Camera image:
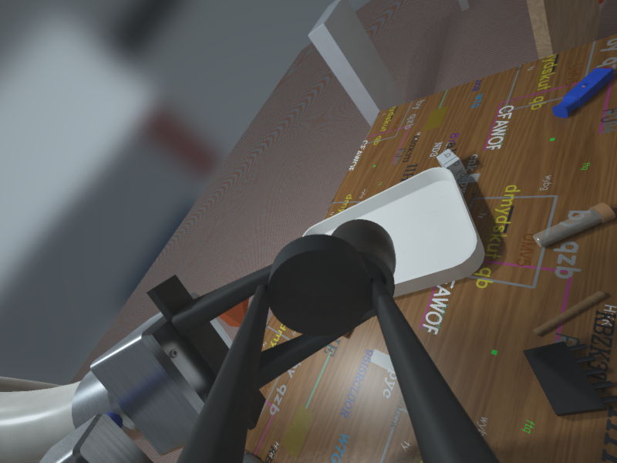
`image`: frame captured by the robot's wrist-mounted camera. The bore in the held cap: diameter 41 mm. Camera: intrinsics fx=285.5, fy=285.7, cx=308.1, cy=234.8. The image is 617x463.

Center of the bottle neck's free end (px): [354, 286]
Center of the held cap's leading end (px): [318, 276]
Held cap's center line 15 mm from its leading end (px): [319, 296]
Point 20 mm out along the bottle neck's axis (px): [351, 305]
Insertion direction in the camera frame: [0.22, -0.28, 0.93]
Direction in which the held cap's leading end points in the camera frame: [-0.01, -0.43, 0.90]
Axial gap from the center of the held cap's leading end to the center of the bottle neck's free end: 14.2 mm
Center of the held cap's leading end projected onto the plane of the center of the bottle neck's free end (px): [323, 265]
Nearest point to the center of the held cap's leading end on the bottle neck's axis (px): [352, 299]

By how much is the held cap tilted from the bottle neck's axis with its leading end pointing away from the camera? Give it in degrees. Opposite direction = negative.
-6

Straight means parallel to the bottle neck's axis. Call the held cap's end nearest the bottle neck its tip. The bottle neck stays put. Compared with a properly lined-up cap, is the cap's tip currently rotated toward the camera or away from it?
The tip is rotated 6° toward the camera.

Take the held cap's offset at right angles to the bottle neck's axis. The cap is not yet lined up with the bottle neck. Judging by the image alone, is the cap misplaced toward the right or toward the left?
Toward the left

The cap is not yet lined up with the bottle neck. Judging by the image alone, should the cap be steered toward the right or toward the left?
Toward the right

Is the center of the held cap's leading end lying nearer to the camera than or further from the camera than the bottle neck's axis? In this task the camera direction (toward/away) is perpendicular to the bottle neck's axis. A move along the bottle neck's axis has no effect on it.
Nearer

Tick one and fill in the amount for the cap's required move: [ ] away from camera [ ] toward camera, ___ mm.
Away from camera, 6.2 mm

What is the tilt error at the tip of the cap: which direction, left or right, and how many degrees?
Left, 15°

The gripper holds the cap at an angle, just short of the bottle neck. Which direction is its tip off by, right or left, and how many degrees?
Left, 15 degrees
